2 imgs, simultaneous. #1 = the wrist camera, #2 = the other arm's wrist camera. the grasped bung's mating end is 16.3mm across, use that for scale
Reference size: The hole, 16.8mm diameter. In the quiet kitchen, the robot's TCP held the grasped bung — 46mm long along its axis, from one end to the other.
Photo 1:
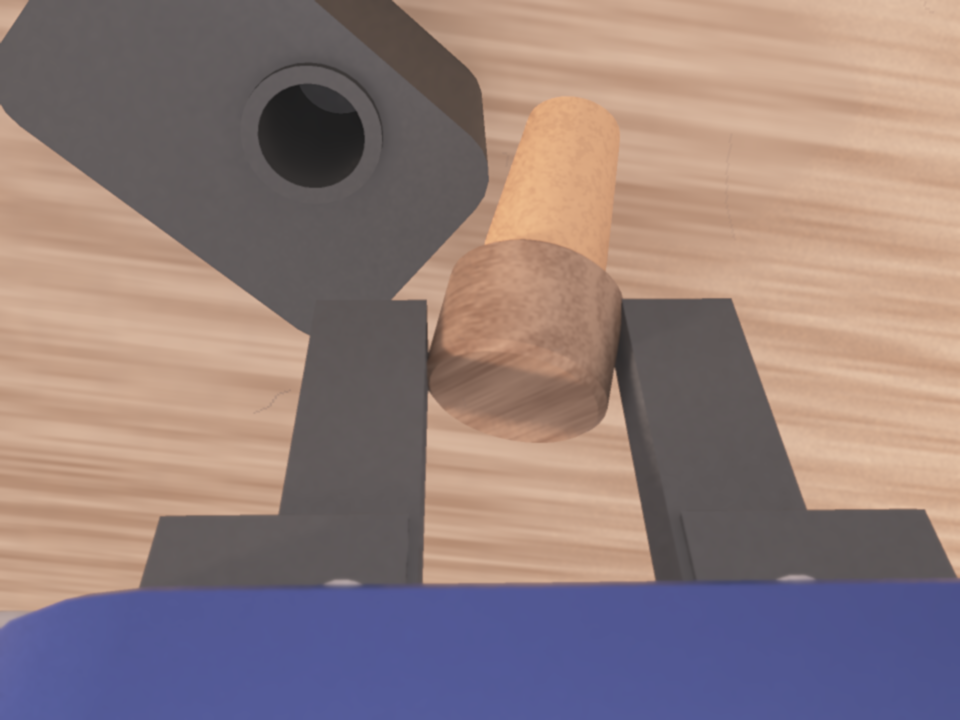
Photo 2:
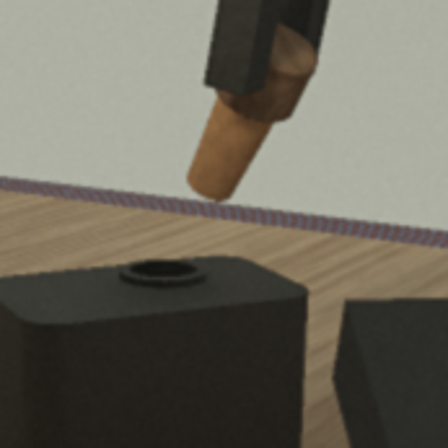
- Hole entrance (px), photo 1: (311, 137)
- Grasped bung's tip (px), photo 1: (573, 132)
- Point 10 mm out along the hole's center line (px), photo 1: (303, 156)
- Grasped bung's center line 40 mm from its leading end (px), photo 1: (521, 361)
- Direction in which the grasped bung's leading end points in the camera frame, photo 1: [0.21, -0.83, 0.52]
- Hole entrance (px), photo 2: (163, 269)
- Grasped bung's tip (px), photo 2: (209, 185)
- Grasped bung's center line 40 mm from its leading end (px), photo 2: (268, 62)
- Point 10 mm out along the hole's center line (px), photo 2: (163, 229)
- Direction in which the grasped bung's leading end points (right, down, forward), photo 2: [-0.31, 0.67, 0.67]
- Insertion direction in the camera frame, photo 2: [0.01, 0.95, 0.32]
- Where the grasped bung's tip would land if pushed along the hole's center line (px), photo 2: (208, 235)
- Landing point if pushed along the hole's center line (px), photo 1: (564, 106)
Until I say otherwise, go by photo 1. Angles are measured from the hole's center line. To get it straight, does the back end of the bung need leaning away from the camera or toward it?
Toward the camera
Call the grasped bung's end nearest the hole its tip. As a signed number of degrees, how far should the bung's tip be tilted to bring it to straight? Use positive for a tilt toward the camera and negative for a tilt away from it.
-30°
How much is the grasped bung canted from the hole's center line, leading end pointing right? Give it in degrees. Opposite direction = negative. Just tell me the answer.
11
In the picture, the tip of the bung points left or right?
right
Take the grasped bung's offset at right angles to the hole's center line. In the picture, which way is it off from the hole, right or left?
right
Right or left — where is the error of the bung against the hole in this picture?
Right
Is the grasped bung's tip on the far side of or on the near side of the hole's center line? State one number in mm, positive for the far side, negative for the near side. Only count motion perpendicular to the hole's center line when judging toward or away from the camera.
-7
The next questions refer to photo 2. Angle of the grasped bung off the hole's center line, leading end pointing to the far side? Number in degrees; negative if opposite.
25
